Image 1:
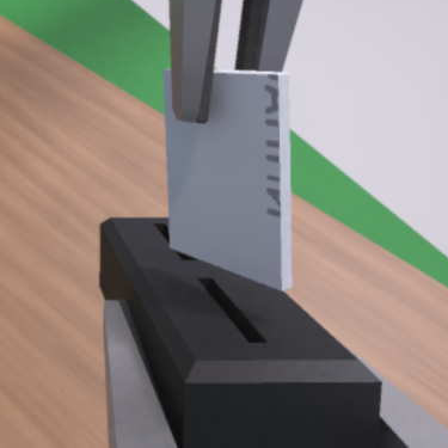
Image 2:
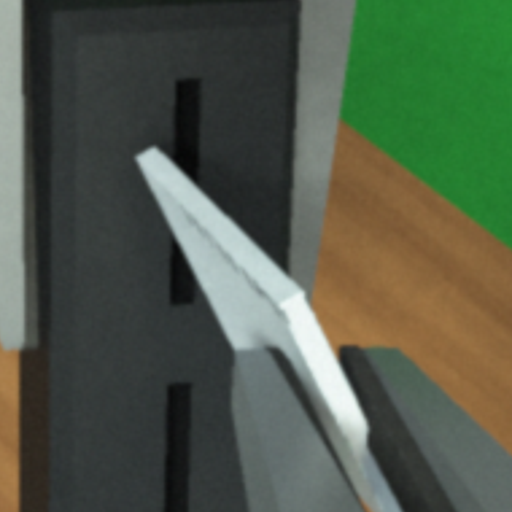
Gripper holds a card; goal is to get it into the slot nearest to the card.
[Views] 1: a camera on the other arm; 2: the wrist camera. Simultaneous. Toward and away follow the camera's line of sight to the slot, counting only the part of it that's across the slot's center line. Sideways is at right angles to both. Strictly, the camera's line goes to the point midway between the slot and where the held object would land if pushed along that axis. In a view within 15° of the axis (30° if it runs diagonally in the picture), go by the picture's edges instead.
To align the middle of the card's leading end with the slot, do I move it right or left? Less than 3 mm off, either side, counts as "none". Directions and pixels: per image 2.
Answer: none

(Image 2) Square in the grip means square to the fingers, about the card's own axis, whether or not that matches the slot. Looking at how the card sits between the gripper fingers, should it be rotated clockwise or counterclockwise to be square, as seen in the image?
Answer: Clockwise

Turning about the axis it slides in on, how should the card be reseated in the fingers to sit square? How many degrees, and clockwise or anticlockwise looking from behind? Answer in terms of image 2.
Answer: 27 degrees clockwise

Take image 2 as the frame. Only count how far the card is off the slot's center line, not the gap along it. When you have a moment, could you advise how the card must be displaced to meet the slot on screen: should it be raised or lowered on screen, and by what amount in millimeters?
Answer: Raised, 3.7 mm

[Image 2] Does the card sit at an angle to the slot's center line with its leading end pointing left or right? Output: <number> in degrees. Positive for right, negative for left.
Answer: -4

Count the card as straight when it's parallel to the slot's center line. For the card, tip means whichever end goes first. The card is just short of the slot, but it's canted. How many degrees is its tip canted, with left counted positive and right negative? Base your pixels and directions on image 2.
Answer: +4°

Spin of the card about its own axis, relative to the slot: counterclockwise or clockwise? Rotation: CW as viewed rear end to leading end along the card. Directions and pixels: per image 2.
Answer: counterclockwise

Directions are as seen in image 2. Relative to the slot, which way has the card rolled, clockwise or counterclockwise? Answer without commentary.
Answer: counterclockwise
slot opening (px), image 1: [228, 306]
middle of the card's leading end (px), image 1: [225, 267]
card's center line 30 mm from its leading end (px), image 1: [220, 83]
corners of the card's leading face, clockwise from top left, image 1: [169, 248], [179, 246], [291, 289], [281, 292]
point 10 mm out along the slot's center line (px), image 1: [230, 245]
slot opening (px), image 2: [185, 193]
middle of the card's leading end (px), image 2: [194, 249]
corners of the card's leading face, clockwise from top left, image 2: [135, 156], [153, 145], [251, 338], [233, 348]
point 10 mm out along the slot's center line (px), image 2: [218, 234]
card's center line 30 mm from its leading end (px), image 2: [339, 406]
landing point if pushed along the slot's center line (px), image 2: [178, 228]
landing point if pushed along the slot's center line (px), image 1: [224, 297]

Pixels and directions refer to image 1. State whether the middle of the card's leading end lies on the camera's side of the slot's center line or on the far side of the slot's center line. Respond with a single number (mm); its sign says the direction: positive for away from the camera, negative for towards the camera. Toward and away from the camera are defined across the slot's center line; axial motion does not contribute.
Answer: 3.7

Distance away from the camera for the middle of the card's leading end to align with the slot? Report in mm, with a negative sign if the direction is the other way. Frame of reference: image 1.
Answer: -3.7
